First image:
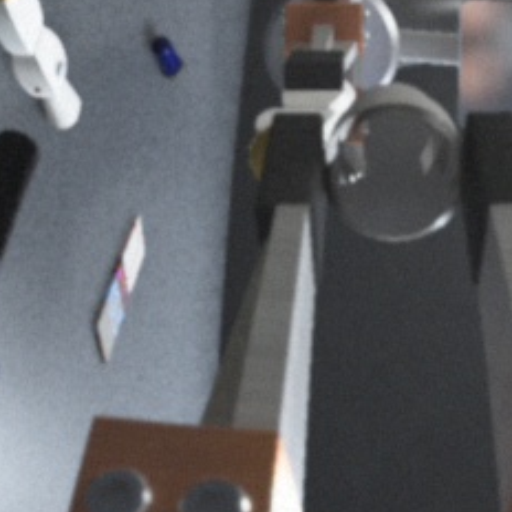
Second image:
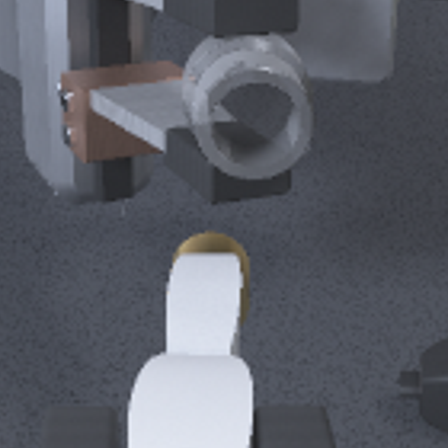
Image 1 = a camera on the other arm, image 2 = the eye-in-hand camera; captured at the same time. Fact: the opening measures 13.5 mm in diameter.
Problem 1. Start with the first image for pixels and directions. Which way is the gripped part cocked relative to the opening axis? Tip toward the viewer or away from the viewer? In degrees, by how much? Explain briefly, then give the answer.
Tip at (278, 158)
50 mm back along its center line: (313, 116)
If it were straight, that would be at (304, 100)
The difference has a component of 13.1 px away from the viewer
At about 3.75 px/mm, that's 13.1 / 3.75 = 3.5 mm
Its back end leans asin(3.5 / 50) = 4° that way, so its tip points toward the viewer
Answer: Toward, 4°
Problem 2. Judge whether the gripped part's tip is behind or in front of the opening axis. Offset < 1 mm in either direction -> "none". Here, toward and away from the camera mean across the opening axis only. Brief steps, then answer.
The first image: tip at (278, 158), opening at (391, 133)
The second image: tip at (211, 266), opening at (255, 125)
Let g be the gap along the axis, d the offset away from the first image's camera, and s the offset to the right in the first image
s ≈ -19.3 mm
In the first image it looks -2.7 mm out along the axis: 0.26 g - 0.92 d - 0.29 s = -2.7
In the second image it looks 19.2 mm out along the axis: 0.31 g - 0.08 d - 0.95 s = 19.2
Solving: g = 5.5 mm, d = 10.6 mm
Answer: Behind
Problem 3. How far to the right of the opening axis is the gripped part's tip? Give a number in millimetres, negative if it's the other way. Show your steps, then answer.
Tip at (278, 158), opening at (391, 133)
Gap along the axis ≈ 5.7 mm
Pushed straight in, it lands at (274, 168)
Its miss has a component of 108.0 px to the left
Scale that way ≈ 5.61 px/mm
Offset = 108.0 / 5.61 = 19.3 mm
Answer: -19.3
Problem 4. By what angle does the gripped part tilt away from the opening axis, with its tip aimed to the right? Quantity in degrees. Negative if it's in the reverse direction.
-3
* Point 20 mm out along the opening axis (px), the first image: (388, 107)
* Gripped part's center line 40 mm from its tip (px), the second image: (198, 400)
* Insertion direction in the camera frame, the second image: [0.00, -0.54, 0.84]
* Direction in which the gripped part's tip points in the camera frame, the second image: [0.09, -0.50, 0.86]
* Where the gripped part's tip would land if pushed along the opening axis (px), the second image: (209, 251)
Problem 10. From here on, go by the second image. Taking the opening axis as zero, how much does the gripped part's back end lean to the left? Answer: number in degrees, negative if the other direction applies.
4
